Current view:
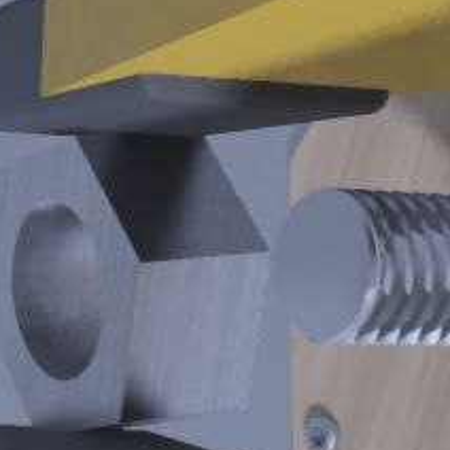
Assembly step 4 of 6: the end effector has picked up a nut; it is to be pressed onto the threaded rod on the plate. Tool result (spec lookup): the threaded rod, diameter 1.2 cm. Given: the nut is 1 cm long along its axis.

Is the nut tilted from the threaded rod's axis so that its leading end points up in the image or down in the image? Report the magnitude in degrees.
up, 6.0°

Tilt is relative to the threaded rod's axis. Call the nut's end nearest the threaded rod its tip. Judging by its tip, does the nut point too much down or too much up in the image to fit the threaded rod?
up

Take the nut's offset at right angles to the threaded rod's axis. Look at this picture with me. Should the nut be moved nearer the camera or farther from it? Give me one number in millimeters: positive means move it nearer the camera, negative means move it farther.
-1.2 mm

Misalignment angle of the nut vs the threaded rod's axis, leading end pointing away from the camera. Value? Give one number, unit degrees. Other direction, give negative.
-2.8

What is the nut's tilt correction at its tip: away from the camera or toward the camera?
The tip needs 2.8° away from the camera.
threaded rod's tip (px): (319, 265)
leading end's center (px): (182, 279)
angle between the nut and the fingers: 75.8°
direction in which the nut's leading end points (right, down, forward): [0.91, -0.06, 0.40]
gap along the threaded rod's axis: 13.3 mm
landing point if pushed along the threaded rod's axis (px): (330, 283)
